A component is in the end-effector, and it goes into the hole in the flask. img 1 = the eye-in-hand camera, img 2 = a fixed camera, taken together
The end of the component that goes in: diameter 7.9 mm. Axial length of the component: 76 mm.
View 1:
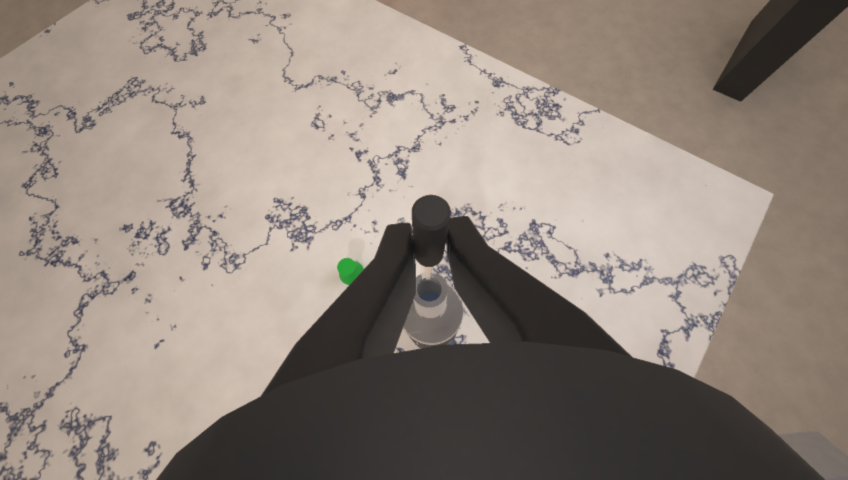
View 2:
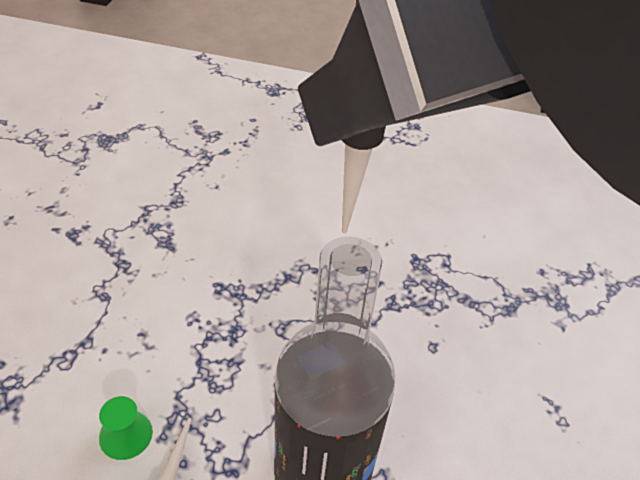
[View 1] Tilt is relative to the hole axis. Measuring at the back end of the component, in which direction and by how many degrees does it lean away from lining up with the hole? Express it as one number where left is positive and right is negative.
-2°

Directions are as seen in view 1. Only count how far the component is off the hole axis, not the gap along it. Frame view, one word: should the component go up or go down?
down

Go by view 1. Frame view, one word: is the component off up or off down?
up
